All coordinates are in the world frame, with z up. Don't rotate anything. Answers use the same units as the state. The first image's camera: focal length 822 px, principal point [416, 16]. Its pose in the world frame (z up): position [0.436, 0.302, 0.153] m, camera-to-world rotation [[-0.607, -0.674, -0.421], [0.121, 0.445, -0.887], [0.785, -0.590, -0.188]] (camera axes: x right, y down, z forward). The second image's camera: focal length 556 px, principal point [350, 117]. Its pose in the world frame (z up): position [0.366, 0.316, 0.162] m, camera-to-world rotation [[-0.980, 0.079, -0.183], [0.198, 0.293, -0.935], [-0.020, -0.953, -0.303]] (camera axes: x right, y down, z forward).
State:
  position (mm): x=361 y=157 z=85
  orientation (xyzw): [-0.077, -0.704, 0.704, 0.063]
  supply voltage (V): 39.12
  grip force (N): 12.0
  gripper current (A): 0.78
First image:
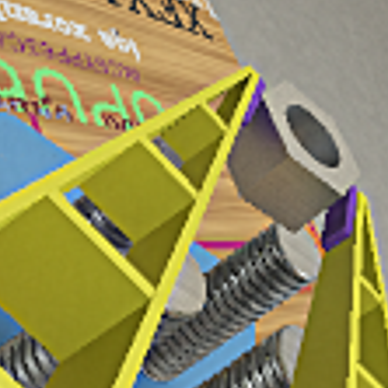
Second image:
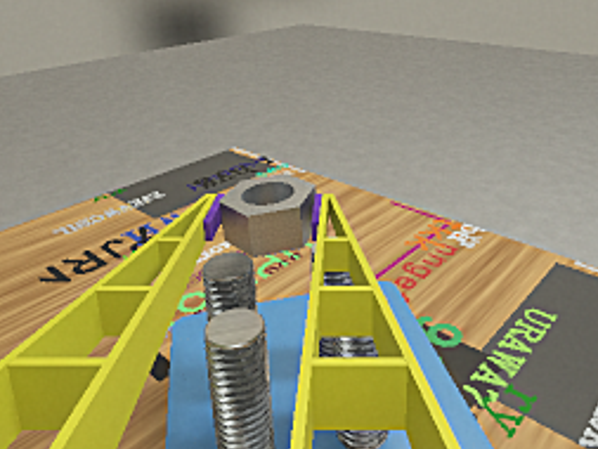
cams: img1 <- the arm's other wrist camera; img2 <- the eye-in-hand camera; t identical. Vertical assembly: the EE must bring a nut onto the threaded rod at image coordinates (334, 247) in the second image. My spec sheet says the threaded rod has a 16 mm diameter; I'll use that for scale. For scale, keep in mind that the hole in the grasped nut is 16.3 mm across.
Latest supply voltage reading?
39.12 V

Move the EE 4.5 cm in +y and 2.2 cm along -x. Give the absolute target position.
x=339 y=202 z=85
